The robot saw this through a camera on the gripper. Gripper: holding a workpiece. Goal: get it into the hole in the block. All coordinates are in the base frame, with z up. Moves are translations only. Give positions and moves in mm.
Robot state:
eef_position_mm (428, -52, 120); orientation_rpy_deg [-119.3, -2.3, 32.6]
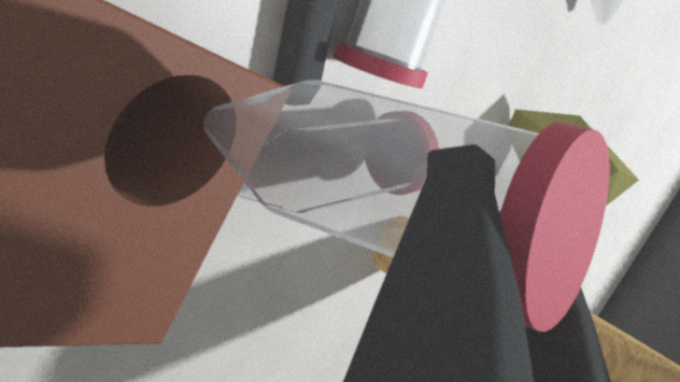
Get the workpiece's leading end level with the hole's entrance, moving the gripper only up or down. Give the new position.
(428, -52, 116)
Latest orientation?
[-119.3, -2.3, 32.6]
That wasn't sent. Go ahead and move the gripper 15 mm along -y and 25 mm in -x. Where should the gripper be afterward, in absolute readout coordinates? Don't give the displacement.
(403, -67, 120)
